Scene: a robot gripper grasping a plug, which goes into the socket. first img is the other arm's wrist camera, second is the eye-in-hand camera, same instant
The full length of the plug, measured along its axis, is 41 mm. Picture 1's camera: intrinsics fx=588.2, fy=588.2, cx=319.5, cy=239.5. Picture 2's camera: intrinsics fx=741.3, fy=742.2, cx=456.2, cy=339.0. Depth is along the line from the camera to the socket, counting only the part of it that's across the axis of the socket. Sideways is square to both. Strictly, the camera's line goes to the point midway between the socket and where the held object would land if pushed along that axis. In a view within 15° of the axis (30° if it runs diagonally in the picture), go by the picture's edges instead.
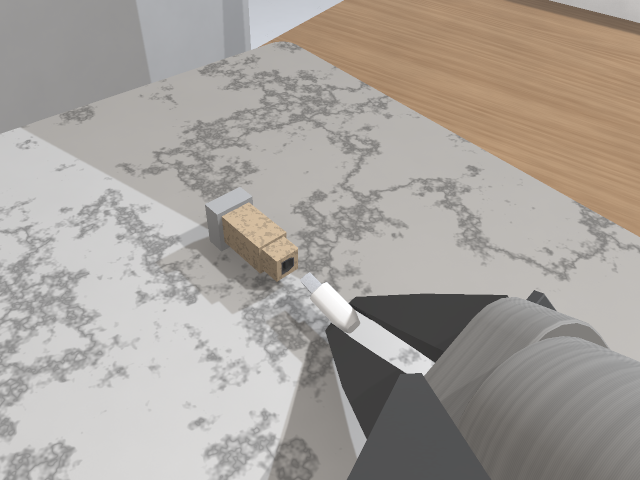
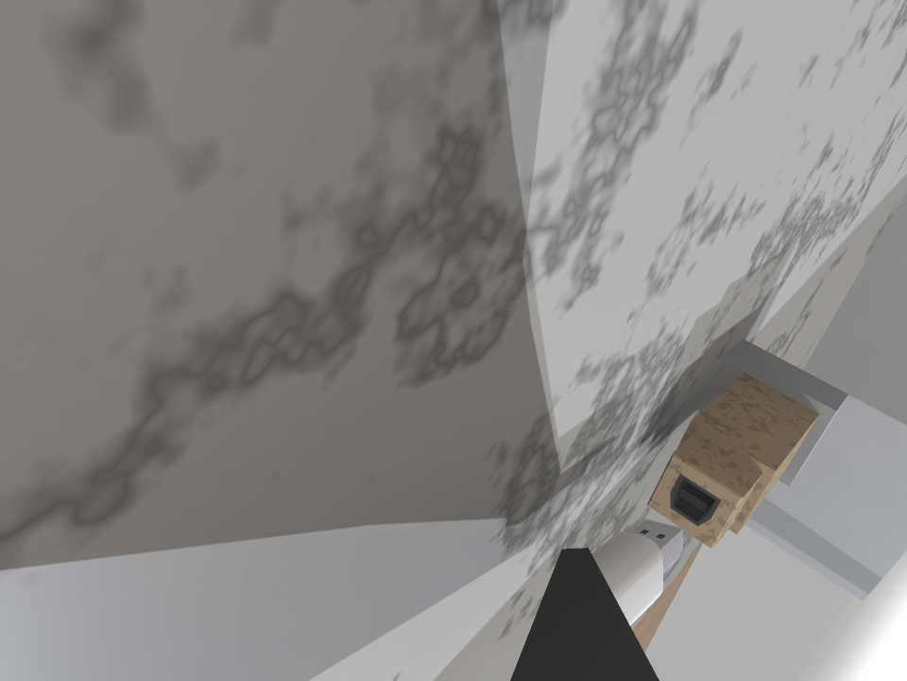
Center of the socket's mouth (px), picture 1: (287, 265)
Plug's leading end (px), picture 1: (306, 278)
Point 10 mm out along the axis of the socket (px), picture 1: (299, 274)
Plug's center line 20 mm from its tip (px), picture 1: (328, 301)
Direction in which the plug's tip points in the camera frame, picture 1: [-0.62, -0.59, 0.53]
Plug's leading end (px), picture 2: (665, 539)
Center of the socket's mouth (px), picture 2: (692, 502)
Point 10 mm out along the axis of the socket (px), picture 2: (673, 522)
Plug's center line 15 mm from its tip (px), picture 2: (630, 570)
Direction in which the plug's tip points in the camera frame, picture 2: [0.65, -0.19, 0.74]
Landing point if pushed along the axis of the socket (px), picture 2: (694, 506)
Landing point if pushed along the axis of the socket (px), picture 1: (288, 263)
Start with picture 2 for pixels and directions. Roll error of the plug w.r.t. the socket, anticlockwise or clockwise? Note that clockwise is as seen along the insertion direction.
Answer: Anticlockwise
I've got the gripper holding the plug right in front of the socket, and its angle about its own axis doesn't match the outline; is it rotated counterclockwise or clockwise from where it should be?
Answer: It's rotated 25.7° counterclockwise from where it should be.
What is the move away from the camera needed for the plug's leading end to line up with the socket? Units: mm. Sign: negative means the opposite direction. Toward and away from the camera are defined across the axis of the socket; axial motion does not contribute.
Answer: -0.6
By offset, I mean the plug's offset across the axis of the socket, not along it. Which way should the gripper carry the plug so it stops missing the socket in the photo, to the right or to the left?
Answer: It should carry it to the left.
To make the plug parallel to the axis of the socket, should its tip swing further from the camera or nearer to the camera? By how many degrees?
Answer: Nearer, 3.6 degrees
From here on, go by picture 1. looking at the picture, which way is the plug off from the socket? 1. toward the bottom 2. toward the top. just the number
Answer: 2
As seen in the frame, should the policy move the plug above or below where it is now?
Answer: Below
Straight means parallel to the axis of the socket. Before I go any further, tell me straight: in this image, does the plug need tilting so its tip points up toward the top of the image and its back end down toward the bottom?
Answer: No
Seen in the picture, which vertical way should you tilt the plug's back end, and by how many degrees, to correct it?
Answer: Up, 5.0°
